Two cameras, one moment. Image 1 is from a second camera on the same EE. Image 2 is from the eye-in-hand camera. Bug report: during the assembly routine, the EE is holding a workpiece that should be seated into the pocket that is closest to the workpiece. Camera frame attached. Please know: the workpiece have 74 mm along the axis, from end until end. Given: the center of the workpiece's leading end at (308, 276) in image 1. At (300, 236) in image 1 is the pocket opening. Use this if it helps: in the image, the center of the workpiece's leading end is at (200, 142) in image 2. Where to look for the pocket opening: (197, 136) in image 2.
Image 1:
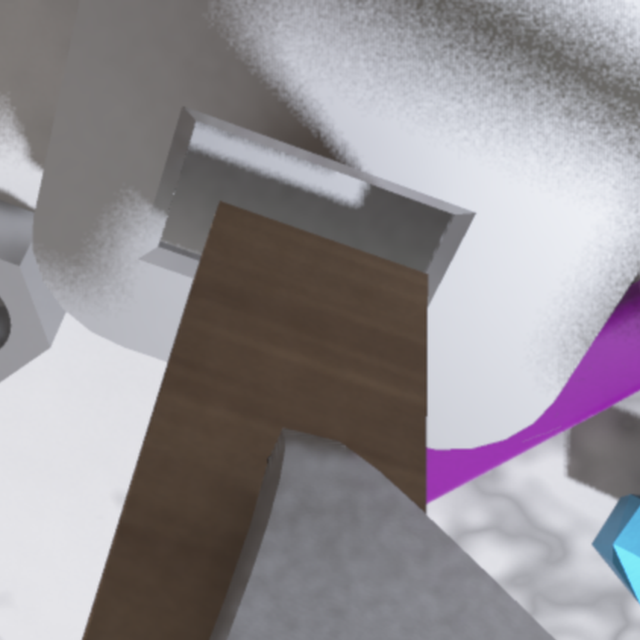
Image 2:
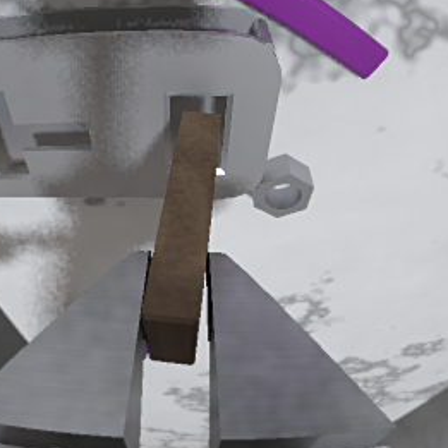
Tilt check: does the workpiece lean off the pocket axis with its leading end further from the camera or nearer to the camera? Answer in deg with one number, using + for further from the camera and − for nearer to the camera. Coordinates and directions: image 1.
+6
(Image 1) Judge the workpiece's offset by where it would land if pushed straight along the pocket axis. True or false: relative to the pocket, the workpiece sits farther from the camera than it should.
True
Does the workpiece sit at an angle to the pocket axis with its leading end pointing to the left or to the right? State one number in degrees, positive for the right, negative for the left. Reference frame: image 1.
-1
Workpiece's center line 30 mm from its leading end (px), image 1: (285, 417)
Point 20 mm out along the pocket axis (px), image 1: (278, 333)
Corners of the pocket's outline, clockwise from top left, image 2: (169, 97), (227, 98), (220, 170), (170, 169)
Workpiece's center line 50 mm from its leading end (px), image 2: (182, 262)
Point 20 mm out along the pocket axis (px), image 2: (197, 175)
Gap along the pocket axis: 5.7 mm
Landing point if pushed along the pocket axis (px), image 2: (200, 131)
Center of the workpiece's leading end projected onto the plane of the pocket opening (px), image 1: (314, 250)
